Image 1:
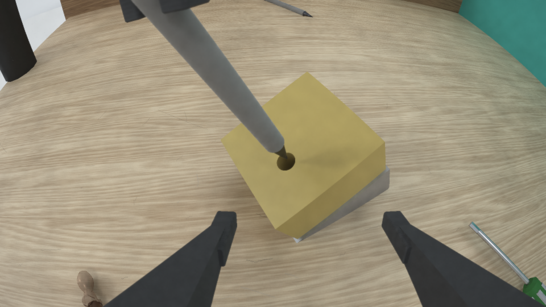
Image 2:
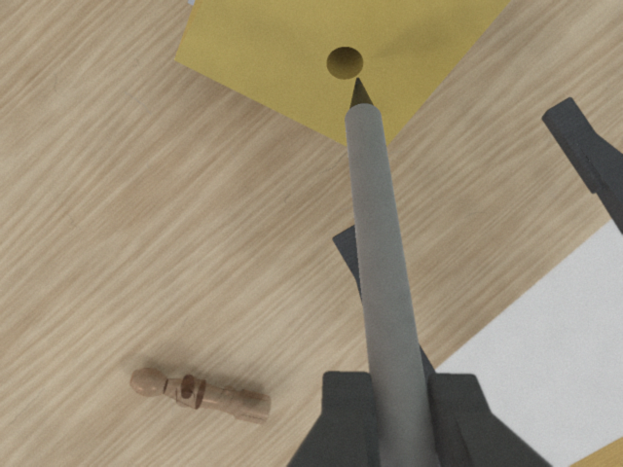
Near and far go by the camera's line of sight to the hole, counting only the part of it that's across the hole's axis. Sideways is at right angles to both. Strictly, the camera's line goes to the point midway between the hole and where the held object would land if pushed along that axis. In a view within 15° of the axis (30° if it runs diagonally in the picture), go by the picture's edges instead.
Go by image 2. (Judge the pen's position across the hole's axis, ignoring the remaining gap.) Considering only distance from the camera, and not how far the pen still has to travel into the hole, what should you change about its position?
Move it closer to the camera

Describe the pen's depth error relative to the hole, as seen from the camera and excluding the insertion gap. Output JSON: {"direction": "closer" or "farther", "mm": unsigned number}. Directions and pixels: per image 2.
{"direction": "farther", "mm": 0.7}

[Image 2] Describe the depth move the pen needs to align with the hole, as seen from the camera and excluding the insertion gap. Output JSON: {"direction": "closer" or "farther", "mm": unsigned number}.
{"direction": "closer", "mm": 0.7}

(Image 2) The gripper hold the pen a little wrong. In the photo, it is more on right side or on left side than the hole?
Right side

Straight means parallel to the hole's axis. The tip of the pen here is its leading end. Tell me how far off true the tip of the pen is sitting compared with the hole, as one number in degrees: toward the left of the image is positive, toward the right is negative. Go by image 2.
3°

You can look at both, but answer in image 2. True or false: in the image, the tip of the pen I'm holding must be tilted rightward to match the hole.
True
